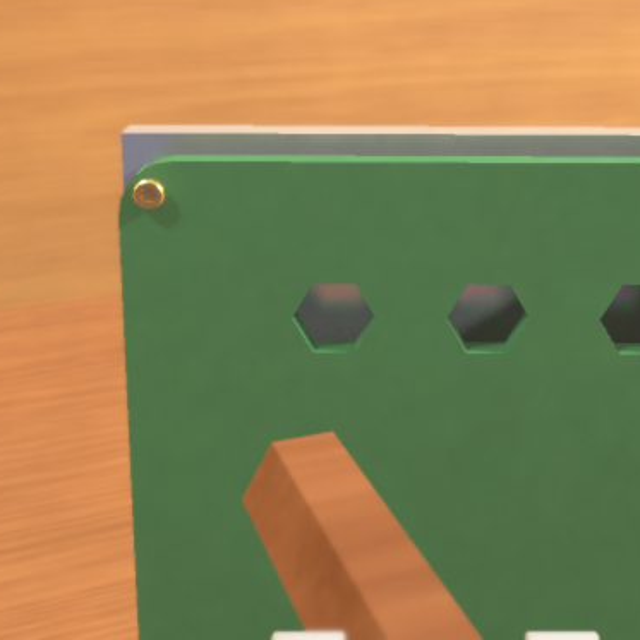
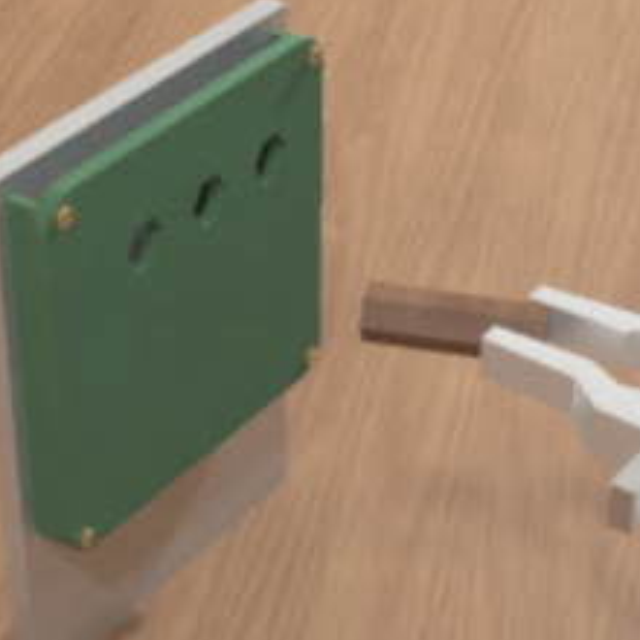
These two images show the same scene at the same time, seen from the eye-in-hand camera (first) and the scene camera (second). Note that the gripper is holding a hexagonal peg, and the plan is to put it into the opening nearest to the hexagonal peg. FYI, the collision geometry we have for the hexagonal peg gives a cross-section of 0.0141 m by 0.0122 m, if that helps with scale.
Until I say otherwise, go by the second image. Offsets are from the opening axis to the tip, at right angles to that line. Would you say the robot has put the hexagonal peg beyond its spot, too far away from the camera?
No

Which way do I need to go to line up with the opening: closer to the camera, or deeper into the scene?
Deeper into the scene.

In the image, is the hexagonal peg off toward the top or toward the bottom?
Top

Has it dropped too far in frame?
No

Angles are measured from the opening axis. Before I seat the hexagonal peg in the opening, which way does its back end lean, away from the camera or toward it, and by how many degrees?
Away from the camera, by 18 degrees.

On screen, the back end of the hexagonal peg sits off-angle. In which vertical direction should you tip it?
Down

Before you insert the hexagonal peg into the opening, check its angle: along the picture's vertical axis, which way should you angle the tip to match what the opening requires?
Up

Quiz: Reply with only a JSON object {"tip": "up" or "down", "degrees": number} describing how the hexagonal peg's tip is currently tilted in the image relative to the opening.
{"tip": "down", "degrees": 12}
